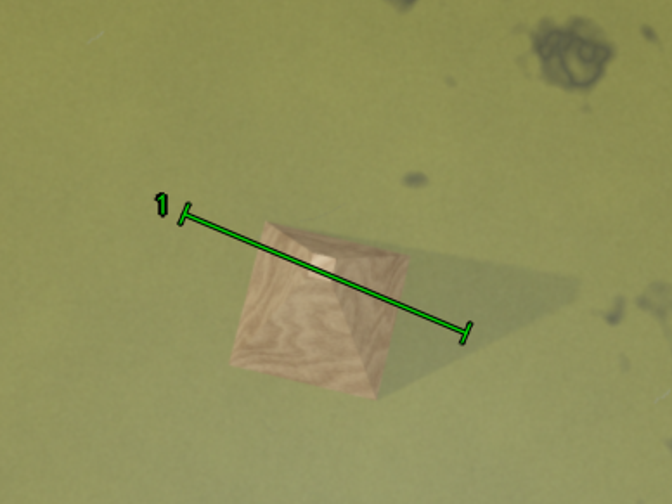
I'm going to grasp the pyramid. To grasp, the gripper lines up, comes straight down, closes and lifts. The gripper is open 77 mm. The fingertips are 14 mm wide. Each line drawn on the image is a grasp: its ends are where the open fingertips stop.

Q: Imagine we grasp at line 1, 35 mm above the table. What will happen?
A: It's held firmly, and lifts cleanly.
